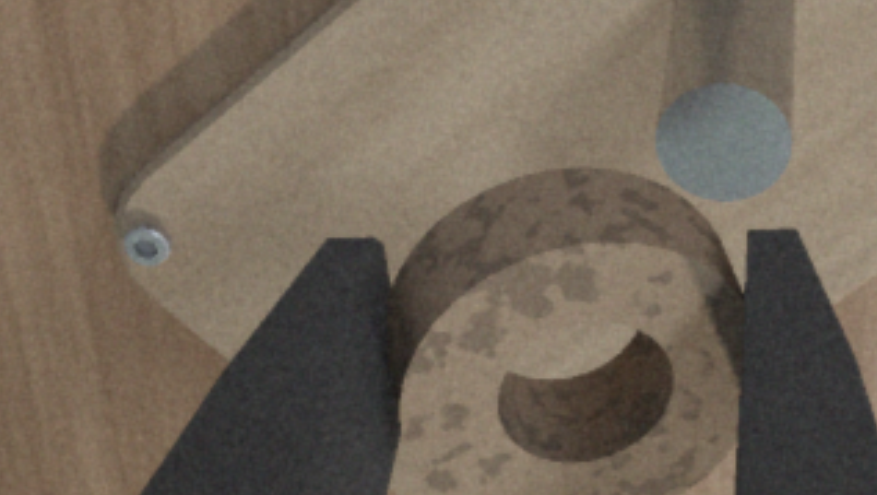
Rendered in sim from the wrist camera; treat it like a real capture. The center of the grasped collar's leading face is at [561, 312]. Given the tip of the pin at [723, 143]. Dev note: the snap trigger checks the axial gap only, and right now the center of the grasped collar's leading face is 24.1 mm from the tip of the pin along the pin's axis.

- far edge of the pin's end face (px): [714, 200]
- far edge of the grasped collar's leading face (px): [545, 447]
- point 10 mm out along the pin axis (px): [718, 209]
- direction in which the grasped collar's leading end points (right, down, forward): [-0.31, -0.54, 0.78]
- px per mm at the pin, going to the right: 12.6
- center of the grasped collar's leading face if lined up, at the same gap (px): [709, 315]
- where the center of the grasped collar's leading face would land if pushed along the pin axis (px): [594, 139]

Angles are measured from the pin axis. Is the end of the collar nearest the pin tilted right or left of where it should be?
left

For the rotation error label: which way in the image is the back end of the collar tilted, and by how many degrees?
Right, 16°

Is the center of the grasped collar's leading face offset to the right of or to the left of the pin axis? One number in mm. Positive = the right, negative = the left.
-10

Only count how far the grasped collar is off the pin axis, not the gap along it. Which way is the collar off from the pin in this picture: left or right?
left
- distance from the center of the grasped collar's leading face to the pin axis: 10 mm
